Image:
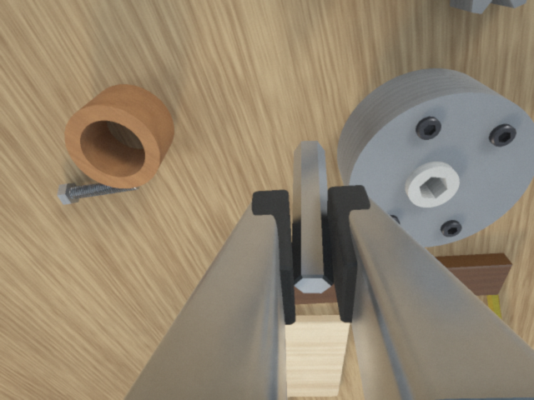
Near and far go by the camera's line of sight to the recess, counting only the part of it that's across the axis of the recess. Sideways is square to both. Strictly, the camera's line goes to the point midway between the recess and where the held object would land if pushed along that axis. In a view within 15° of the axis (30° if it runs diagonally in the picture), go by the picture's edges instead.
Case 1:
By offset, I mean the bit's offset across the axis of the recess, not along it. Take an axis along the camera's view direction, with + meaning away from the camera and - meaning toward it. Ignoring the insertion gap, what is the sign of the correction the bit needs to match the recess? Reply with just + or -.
+
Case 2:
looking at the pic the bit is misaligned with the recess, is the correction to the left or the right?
to the right
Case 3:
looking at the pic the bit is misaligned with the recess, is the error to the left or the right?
to the left
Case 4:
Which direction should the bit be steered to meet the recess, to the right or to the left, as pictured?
It should be steered to the right.
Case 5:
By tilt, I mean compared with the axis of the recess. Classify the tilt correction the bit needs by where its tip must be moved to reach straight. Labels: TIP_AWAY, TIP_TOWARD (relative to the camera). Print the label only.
TIP_AWAY
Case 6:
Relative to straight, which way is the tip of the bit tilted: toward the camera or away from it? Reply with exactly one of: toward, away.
toward
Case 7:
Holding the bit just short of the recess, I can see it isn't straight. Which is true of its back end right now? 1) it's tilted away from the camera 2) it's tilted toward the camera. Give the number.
1
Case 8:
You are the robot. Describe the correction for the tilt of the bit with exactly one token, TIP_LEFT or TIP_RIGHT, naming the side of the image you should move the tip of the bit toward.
TIP_LEFT
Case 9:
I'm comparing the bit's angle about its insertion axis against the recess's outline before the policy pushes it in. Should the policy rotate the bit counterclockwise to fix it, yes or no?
No.
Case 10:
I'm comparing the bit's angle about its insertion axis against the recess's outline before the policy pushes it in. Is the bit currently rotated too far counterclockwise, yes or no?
Yes.
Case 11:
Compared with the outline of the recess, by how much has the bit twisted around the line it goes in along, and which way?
Anticlockwise, 11°.
